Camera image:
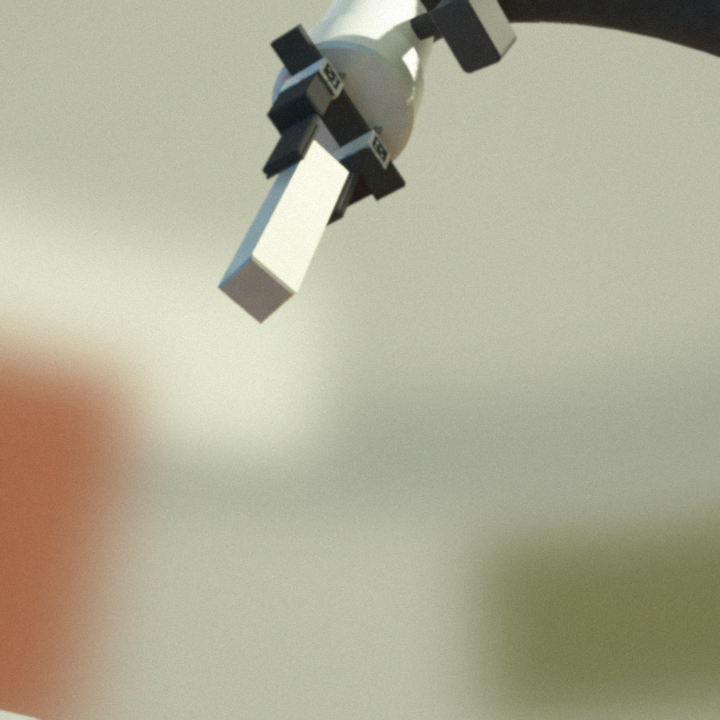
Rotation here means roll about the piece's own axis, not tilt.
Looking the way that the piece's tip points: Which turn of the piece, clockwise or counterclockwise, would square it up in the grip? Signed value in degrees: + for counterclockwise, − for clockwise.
14

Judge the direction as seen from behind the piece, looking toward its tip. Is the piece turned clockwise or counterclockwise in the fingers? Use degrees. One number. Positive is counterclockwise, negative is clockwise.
-14

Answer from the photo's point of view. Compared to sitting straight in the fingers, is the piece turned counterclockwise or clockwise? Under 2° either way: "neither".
Counterclockwise

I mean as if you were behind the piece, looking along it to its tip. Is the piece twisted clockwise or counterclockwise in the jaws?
Clockwise
